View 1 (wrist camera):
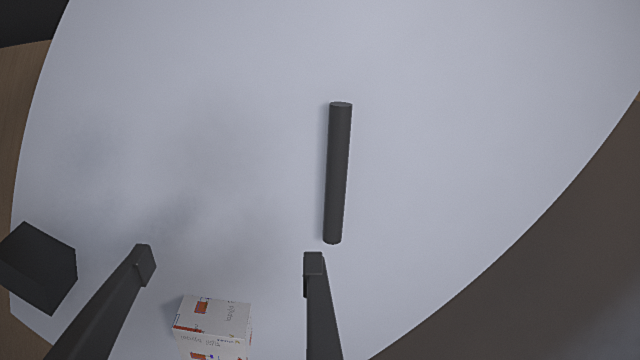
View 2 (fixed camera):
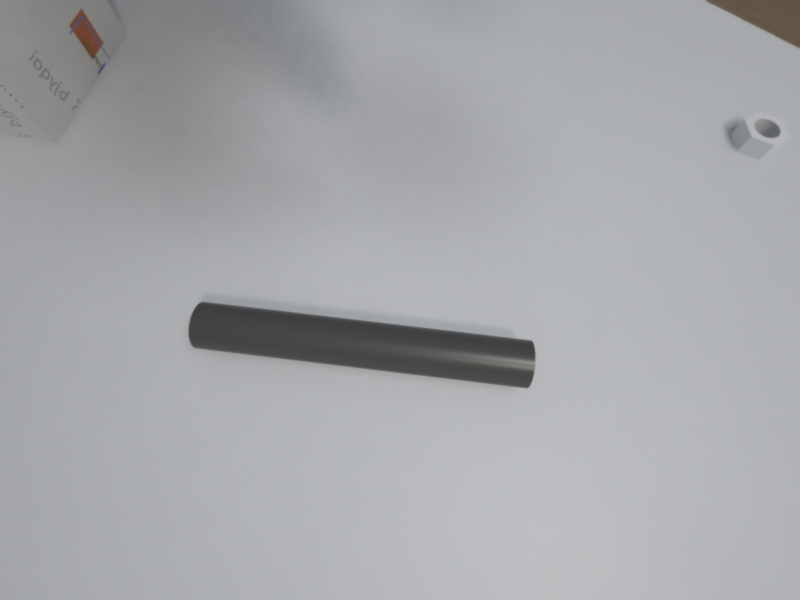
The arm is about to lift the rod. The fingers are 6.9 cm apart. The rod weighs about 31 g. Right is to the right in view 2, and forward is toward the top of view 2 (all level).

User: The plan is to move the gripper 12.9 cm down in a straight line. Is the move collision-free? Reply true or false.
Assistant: true
